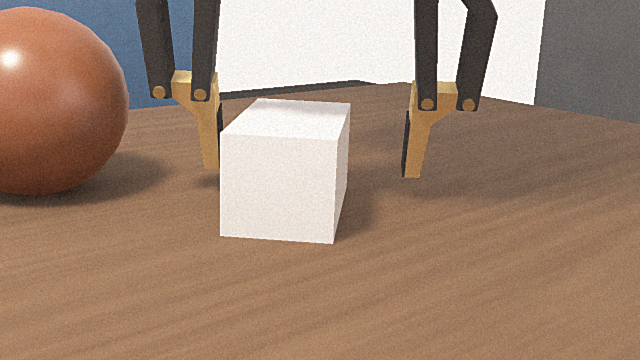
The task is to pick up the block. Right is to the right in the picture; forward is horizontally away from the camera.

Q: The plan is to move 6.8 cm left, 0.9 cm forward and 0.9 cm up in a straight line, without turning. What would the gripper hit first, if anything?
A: The ball
